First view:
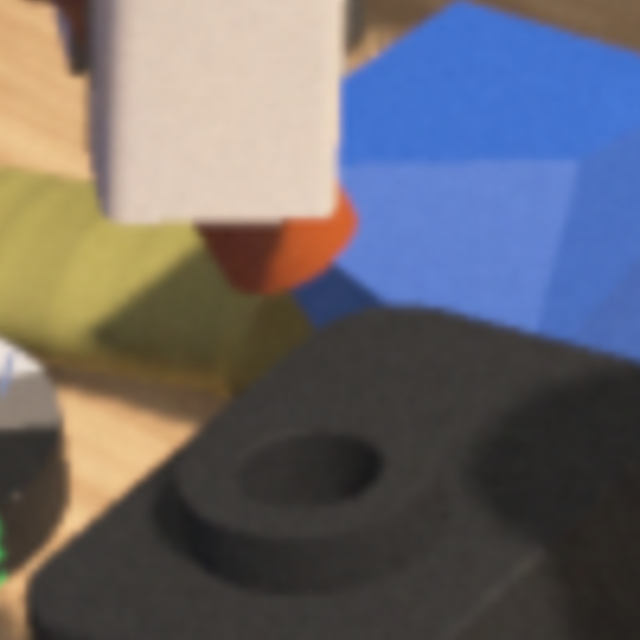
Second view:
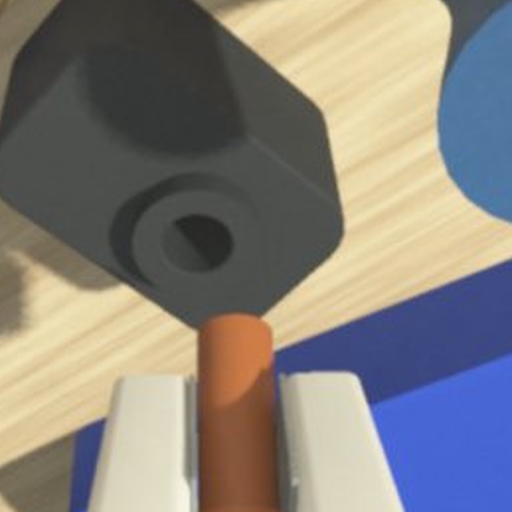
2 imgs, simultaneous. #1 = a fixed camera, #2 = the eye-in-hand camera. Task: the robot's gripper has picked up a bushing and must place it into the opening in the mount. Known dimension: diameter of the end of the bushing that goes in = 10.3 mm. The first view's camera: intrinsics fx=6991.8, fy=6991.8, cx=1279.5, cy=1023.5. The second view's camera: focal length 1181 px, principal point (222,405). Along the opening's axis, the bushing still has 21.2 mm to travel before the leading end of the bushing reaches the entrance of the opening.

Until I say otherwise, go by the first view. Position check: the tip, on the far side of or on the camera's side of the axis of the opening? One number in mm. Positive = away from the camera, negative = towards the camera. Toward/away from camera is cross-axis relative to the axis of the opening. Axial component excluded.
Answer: -5
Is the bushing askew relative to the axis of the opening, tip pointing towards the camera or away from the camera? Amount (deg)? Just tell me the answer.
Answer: Away, 2 degrees
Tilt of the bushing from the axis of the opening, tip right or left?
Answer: Right
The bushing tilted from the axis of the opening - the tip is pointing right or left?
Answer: Right
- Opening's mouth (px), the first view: (308,467)
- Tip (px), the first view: (291,246)
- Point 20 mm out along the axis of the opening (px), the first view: (281,228)
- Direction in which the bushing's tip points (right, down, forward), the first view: [0.37, 0.69, 0.62]
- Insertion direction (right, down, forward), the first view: [0.01, 0.80, 0.60]
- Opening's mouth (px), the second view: (196,245)
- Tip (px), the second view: (234,333)
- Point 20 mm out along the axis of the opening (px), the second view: (198,329)
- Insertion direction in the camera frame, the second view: [-0.03, -0.67, 0.74]
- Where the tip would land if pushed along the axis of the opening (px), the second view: (229,244)
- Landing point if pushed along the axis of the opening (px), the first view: (320,501)
